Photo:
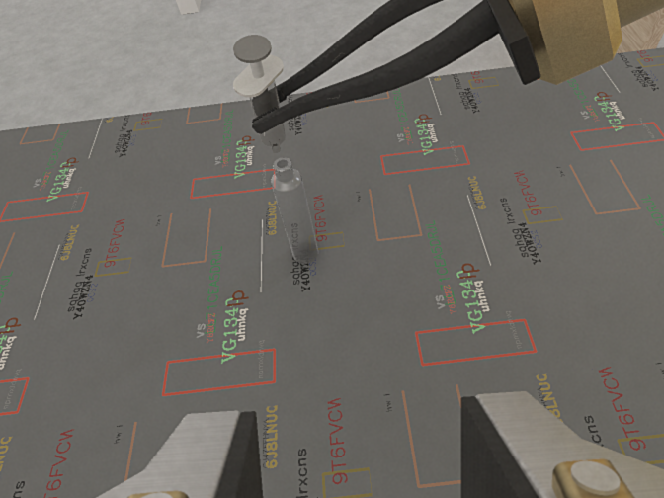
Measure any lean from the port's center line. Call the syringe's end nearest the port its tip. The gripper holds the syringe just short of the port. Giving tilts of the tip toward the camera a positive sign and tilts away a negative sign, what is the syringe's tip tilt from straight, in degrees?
-8.2°
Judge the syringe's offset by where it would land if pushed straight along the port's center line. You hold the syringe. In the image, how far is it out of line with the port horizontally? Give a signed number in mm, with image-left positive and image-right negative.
+1.2 mm
